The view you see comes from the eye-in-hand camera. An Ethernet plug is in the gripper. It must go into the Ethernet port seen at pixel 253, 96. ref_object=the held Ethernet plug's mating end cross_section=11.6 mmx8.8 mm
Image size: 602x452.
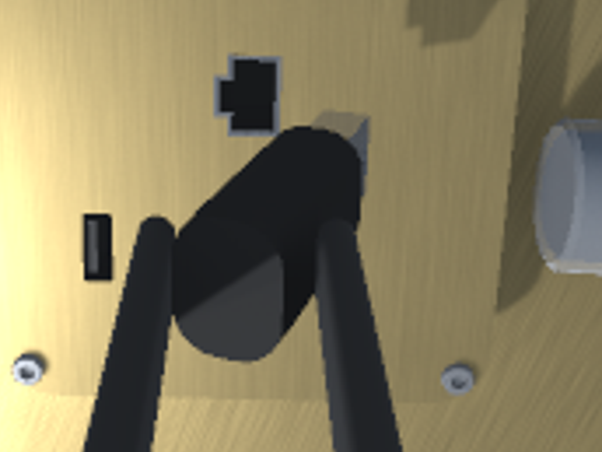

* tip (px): (345, 150)
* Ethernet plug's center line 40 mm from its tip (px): (246, 266)
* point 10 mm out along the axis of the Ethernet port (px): (253, 114)
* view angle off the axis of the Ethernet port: 16°
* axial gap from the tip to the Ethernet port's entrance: 24.3 mm
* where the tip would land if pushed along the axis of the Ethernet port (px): (333, 101)
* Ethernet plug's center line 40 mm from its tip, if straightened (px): (374, 273)
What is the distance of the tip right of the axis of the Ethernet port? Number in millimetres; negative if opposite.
12.8
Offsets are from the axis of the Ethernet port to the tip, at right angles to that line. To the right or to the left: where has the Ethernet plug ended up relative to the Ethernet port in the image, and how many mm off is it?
To the right, 12.8 mm
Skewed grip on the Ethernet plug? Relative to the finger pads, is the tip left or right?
right
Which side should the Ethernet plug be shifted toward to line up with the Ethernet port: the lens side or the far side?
the lens side
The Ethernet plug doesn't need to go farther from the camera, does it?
No, it doesn't.
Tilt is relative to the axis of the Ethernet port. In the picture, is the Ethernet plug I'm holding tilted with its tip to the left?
No
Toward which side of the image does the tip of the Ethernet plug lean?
Right
